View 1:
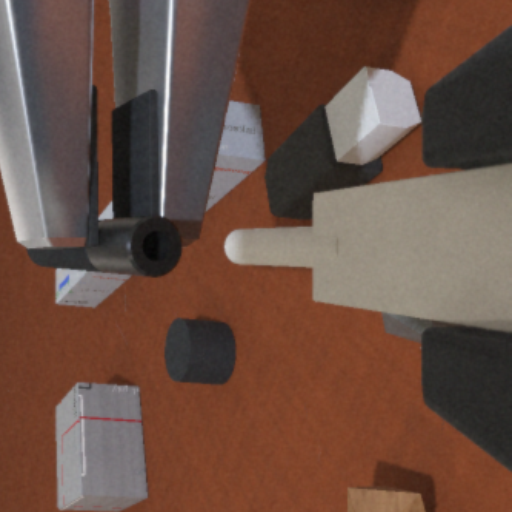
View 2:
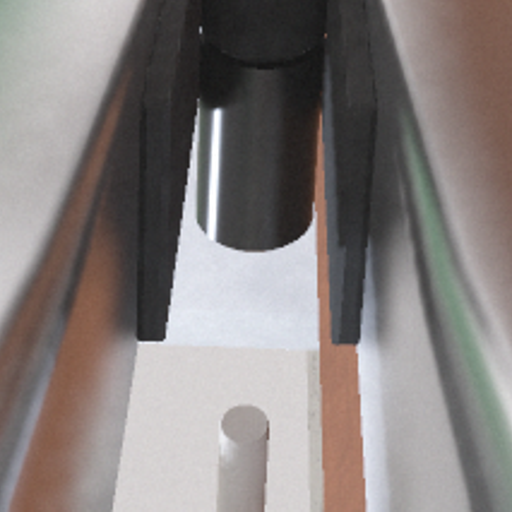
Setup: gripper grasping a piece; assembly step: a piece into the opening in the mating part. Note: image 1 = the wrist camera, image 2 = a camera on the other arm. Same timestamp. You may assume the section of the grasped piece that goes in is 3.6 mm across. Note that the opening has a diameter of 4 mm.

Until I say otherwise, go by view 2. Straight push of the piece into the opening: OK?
Yes. It's lined up and straight, so push it straight in.
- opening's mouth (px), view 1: [156, 246]
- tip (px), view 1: [239, 246]
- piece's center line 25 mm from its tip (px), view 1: [451, 247]
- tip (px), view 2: [244, 423]
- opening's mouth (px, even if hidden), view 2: [254, 216]
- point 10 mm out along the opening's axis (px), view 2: [248, 334]
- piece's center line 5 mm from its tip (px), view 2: [242, 476]
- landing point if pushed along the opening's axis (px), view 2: [254, 216]
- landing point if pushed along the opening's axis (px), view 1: [156, 246]
